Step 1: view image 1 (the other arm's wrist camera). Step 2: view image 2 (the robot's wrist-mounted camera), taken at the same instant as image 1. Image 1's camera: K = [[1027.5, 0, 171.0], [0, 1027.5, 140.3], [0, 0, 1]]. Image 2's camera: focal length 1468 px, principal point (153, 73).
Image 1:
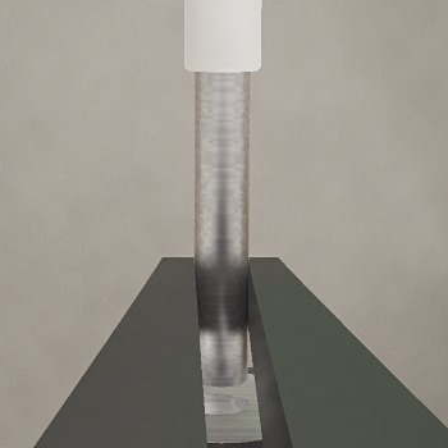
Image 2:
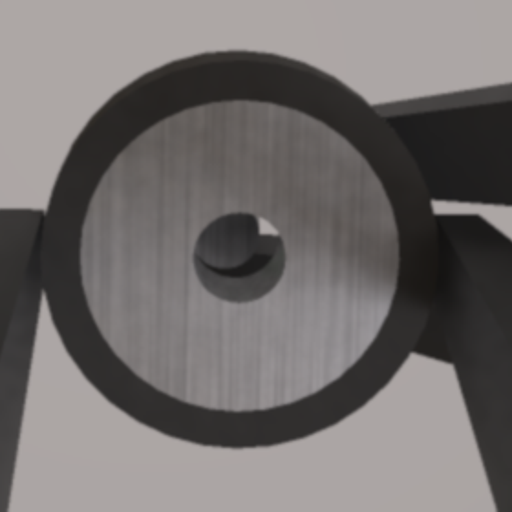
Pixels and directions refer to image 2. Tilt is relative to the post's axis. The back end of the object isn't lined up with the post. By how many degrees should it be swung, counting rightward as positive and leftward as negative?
-3°
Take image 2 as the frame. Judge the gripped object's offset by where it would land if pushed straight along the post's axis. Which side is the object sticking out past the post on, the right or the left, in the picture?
right
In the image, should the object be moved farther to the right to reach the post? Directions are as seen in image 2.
No
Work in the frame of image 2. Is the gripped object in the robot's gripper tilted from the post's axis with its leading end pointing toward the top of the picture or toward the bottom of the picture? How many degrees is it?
0 degrees
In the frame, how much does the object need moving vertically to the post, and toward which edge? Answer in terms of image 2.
0.7 mm, toward the bottom edge
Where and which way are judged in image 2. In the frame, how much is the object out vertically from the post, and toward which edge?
0.7 mm, toward the top edge
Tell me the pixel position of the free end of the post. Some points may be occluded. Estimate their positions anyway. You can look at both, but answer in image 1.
(220, 377)
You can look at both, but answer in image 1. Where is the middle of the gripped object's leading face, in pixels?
(216, 403)
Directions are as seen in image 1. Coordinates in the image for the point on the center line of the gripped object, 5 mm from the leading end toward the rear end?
(216, 433)
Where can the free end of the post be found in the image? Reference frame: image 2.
(224, 233)
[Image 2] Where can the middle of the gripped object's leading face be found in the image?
(235, 235)
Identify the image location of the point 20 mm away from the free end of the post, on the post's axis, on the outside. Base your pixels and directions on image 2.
(220, 275)
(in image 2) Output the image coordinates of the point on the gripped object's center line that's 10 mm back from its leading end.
(239, 256)
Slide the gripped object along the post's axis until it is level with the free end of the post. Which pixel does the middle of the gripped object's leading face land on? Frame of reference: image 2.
(235, 228)
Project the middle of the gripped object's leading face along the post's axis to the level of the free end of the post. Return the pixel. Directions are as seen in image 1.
(216, 380)
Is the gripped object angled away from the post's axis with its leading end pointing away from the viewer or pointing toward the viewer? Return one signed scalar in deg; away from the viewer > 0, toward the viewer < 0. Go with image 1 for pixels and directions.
3
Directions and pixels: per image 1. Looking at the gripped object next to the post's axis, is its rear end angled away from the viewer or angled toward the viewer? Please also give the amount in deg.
Toward, 3 degrees
